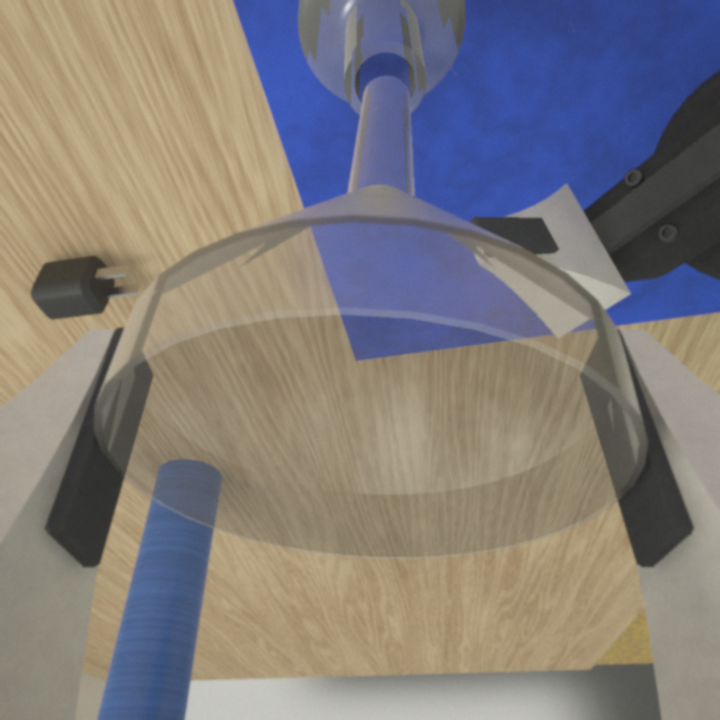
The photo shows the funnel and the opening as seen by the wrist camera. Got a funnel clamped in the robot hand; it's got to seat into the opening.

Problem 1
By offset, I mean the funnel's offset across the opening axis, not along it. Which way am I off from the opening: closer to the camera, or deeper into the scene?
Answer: Closer to the camera.
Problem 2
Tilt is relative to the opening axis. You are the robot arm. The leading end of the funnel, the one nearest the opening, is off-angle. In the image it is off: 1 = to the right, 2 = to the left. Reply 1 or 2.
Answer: 1
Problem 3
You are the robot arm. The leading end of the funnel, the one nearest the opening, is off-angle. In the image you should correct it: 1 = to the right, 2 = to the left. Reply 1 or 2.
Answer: 2
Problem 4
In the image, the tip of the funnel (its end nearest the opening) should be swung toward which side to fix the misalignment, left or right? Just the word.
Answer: left
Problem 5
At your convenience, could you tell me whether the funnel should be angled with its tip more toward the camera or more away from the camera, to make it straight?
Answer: Away
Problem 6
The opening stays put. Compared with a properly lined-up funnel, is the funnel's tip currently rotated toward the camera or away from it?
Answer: The tip is rotated 3° toward the camera.
